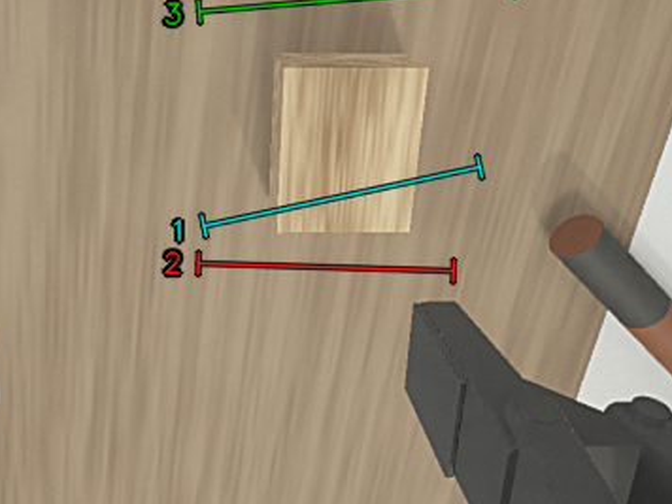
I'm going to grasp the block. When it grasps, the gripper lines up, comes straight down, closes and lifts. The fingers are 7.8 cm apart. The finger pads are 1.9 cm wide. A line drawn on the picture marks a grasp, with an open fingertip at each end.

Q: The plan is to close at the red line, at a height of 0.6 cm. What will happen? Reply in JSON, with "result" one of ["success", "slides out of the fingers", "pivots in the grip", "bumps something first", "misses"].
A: {"result": "misses"}
